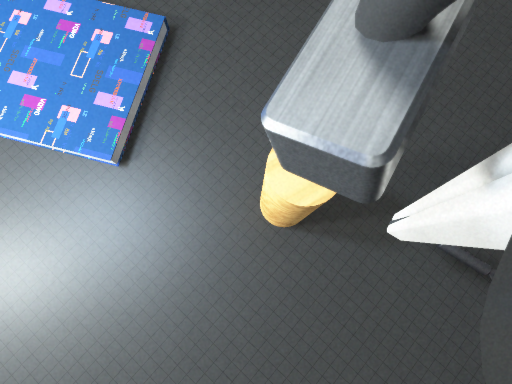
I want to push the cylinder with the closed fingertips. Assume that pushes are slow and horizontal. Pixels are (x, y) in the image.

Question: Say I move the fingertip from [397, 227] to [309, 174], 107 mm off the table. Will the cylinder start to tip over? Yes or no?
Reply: Yes
